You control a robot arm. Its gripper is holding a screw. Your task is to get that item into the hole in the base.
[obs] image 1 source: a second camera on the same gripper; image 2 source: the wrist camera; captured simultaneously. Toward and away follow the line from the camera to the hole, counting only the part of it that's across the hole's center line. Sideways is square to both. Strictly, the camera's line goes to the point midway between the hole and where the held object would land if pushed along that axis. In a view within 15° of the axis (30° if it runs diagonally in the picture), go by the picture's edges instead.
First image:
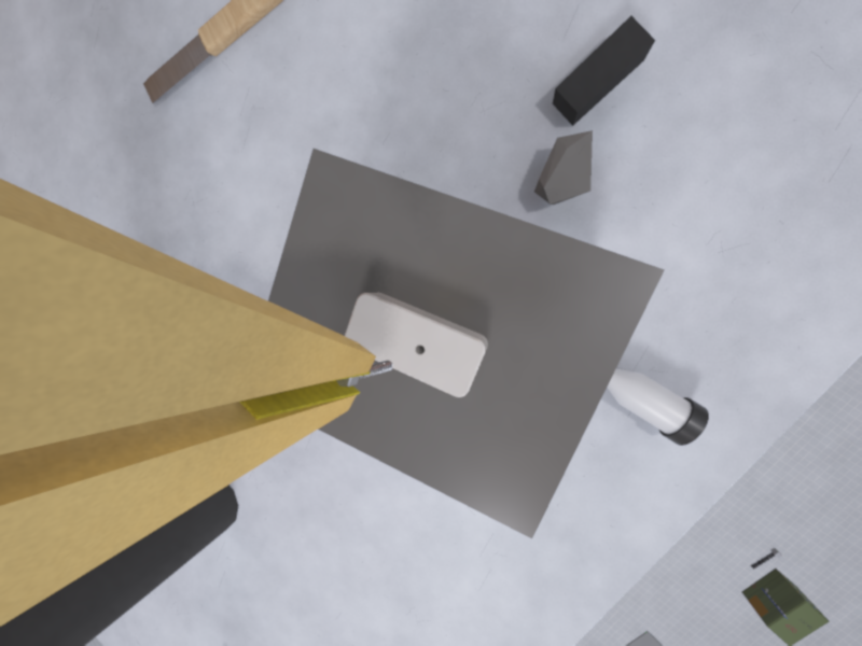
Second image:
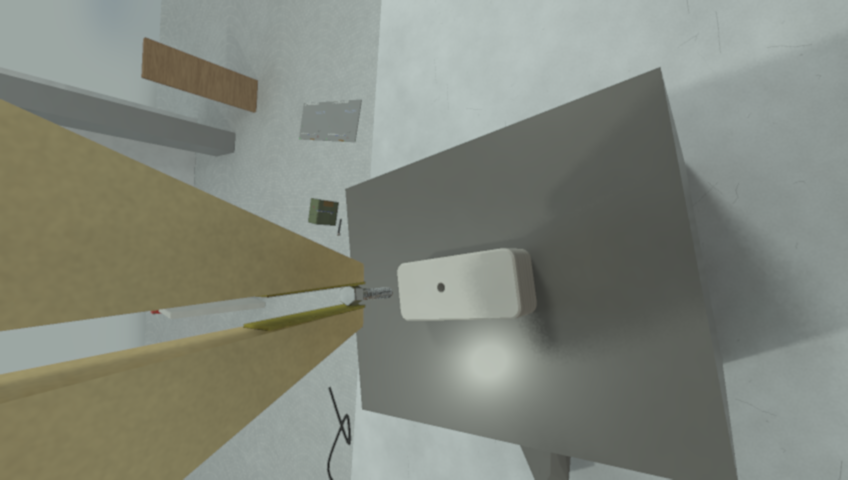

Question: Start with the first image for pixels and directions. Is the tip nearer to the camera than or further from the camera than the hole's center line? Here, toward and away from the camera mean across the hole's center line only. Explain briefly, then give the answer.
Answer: The first image: tip at [388, 365], hole at [420, 349]
The second image: tip at [388, 292], hole at [441, 287]
Let g be the gap along the axis, d the offset away from the first image's camera, and s the offset downward in the first image
s ≈ -1.0 mm
In the first image it looks 9.5 mm out along the axis: 0.31 g + 0.95 d + 0.01 s = 9.5
In the second image it looks 14.8 mm out along the axis: 0.6 g - 0.49 d + 0.63 s = 14.8
Solving: g = 26.8 mm, d = 1.3 mm
=> further
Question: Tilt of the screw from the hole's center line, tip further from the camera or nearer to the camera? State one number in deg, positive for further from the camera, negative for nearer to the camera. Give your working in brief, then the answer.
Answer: Tip at [388, 365]
10 mm back along its center line: [365, 370]
If it were straight, that would be at [374, 373]
The difference has a component of 6.6 px further from the camera
At about 3.71 px/mm, that's 6.6 / 3.71 = 1.8 mm
Its back end leans asin(1.8 / 10) = 10° that way, so its tip points nearer to the camera
=> -10
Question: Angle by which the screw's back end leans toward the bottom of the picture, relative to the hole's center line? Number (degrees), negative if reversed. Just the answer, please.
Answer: -10
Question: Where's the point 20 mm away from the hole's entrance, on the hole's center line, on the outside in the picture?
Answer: [401, 361]
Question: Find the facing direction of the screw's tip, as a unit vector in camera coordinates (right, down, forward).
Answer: [0.46, -0.03, 0.89]
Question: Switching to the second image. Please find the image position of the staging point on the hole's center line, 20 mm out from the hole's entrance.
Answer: [401, 292]
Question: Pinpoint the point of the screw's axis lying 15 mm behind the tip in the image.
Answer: [356, 294]
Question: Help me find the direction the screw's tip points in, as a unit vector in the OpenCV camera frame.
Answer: [0.42, 0.10, 0.90]
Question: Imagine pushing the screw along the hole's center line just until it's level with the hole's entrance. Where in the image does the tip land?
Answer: [444, 285]
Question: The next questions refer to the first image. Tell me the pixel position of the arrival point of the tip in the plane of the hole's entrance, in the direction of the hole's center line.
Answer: [415, 349]
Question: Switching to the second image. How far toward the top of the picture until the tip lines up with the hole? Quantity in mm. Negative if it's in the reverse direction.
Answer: -0.4
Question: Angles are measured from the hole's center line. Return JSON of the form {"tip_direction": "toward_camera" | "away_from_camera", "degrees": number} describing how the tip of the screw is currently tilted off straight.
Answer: {"tip_direction": "away_from_camera", "degrees": 14}
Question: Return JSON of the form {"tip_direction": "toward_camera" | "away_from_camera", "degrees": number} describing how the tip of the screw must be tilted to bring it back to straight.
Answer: {"tip_direction": "toward_camera", "degrees": 14}
